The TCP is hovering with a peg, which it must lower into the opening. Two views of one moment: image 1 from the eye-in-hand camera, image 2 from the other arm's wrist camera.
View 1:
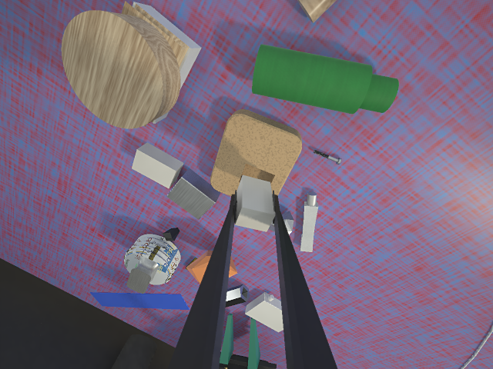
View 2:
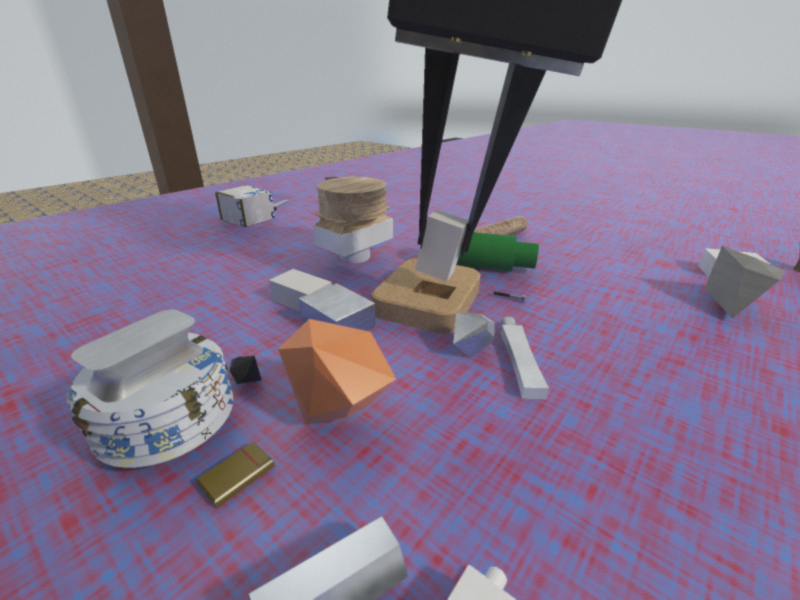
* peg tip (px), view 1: x=253, y=186
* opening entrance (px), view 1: x=256, y=178
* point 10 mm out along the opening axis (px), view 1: x=254, y=184
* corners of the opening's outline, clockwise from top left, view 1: x=245, y=163, x=275, y=175, x=266, y=193, x=238, y=182
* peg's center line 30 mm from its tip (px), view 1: x=254, y=212
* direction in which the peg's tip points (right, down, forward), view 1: [0.00, -0.57, 0.82]
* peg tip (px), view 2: x=434, y=271
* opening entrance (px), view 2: x=434, y=289
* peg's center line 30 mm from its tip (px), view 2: x=445, y=230
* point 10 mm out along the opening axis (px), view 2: x=435, y=276
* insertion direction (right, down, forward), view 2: [-0.01, 0.87, 0.49]
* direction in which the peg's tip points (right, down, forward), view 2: [-0.19, 0.82, 0.54]
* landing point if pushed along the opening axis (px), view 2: x=433, y=289
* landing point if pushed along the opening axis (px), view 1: x=255, y=178

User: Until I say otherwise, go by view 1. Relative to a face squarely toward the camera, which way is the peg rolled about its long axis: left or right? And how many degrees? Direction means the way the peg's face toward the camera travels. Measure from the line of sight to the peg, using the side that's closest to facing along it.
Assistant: right, 21 degrees

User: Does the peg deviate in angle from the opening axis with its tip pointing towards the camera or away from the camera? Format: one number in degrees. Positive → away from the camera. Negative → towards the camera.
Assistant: -1

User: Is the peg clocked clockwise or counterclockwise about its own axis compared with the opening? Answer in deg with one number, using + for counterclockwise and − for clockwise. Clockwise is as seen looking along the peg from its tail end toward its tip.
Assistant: 1

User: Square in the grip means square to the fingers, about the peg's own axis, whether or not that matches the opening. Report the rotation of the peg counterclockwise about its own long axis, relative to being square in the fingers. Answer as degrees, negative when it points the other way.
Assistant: -18

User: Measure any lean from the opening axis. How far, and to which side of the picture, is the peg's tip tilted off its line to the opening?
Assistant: 11° to the left

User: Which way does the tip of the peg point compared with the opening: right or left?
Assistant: Left
